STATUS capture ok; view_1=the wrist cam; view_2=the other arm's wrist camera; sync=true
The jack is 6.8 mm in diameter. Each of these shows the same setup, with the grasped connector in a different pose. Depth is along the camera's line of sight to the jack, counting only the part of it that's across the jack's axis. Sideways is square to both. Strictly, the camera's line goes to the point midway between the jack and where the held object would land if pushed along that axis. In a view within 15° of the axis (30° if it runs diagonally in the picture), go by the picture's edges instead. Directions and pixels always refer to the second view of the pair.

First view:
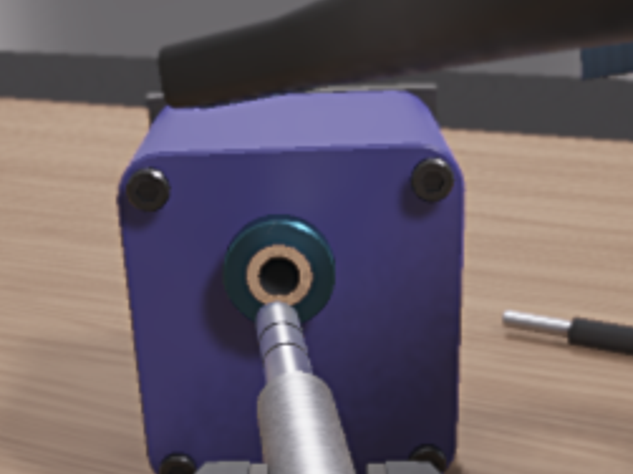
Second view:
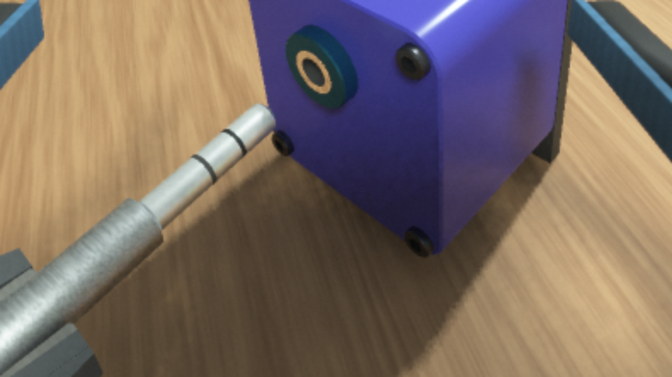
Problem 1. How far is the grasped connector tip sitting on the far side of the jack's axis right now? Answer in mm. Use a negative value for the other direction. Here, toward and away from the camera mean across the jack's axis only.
+1.9

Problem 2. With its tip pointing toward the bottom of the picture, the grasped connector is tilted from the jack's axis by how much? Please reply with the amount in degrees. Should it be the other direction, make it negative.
-4
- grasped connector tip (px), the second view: (267, 113)

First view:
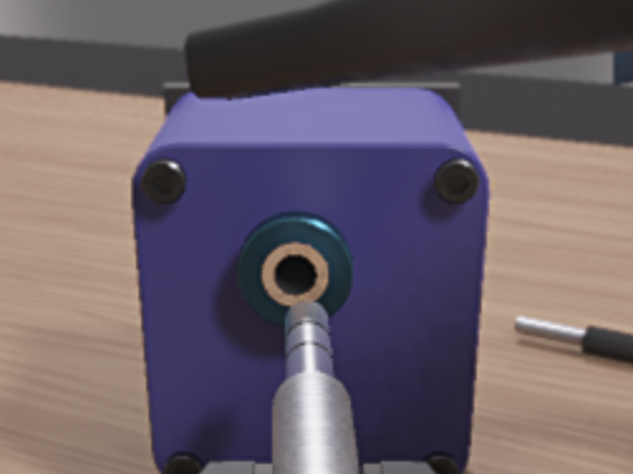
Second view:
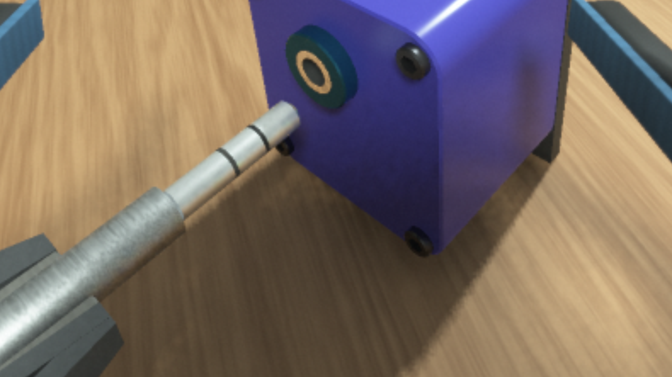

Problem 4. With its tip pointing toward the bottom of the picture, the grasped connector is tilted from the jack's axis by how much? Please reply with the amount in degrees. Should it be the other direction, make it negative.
-1
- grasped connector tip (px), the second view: (292, 112)

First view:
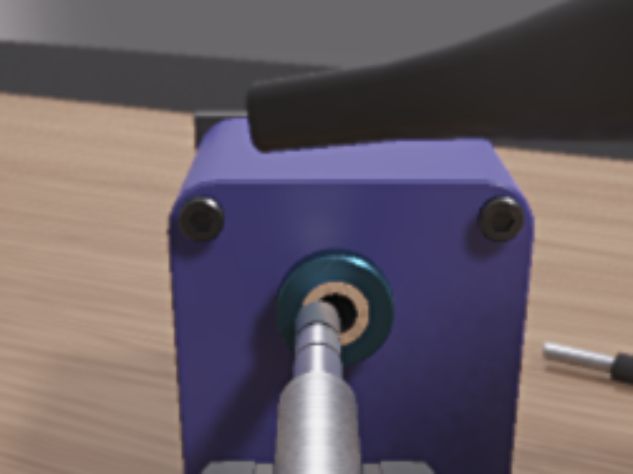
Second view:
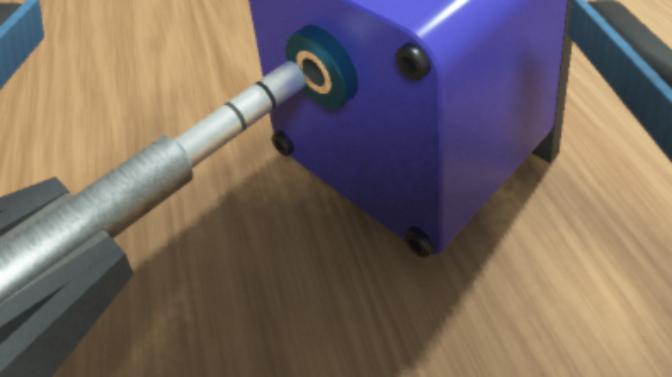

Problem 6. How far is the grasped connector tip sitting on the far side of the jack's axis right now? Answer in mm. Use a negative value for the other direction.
+1.9

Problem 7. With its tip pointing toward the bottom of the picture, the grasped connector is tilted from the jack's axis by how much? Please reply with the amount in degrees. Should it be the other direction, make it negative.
0
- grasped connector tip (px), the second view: (298, 71)

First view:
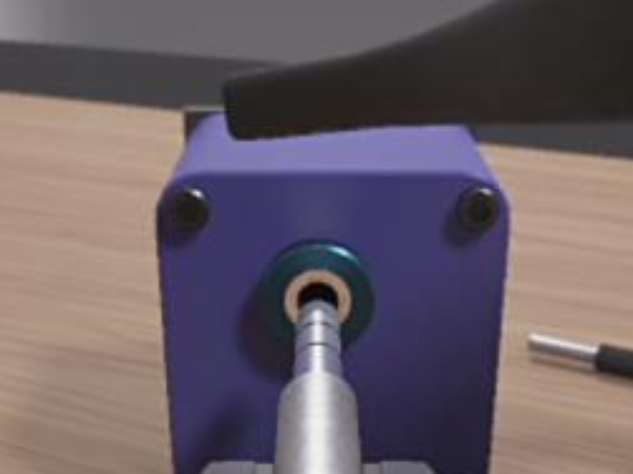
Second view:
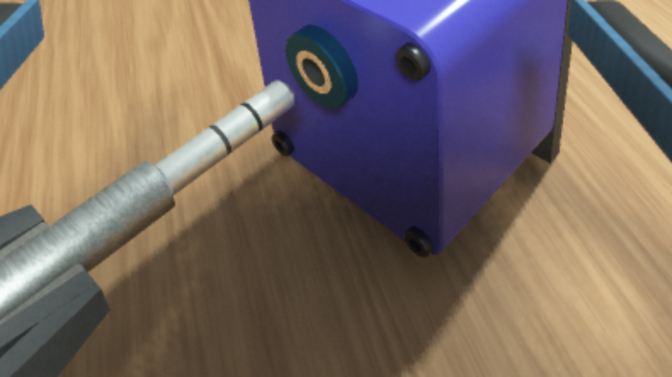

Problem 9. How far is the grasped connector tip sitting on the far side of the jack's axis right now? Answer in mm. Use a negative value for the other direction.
0.0

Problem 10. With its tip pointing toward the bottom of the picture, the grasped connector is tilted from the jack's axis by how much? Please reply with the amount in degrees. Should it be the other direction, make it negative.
0
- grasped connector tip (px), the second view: (286, 91)
